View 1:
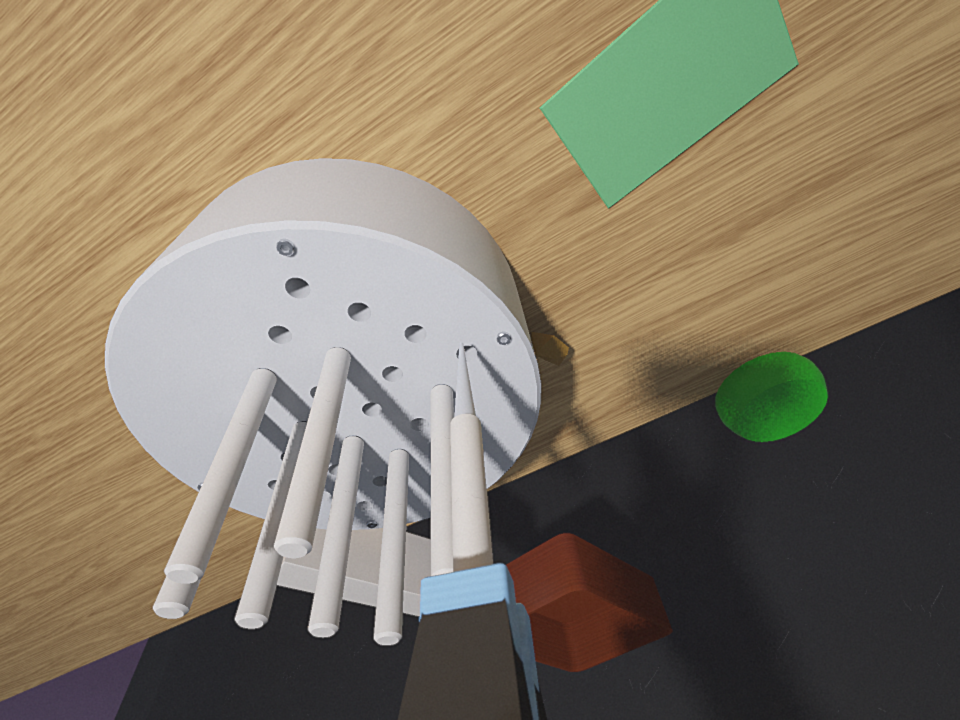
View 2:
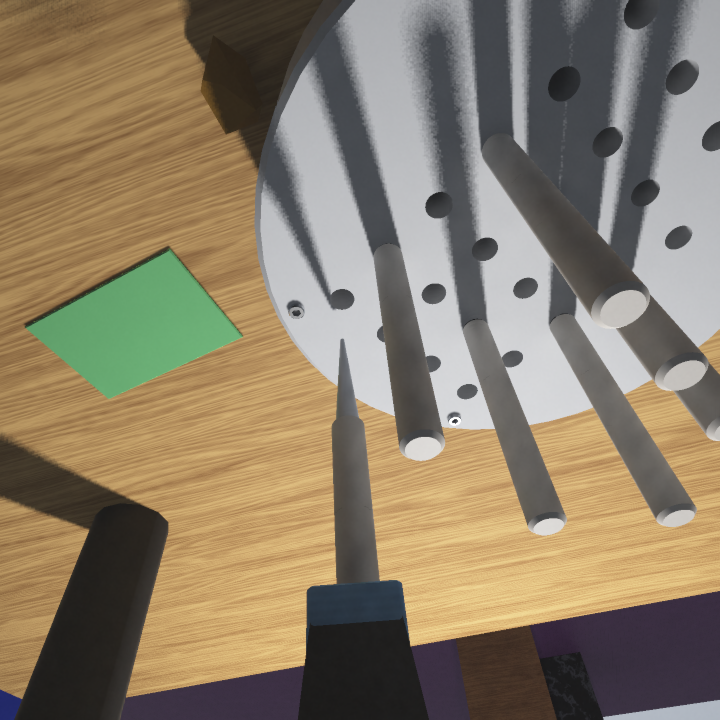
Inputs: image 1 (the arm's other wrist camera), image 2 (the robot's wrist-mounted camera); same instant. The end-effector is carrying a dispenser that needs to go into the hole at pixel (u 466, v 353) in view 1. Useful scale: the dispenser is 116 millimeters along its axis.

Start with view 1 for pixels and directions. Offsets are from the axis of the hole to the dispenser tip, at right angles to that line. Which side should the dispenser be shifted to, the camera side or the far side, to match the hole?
The far side, 10.8 mm.
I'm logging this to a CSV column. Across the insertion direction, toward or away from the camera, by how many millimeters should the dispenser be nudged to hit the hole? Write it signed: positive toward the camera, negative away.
-10.8
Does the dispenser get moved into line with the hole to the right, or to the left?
right
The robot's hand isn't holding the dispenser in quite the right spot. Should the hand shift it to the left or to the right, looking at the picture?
It should shift it to the right.
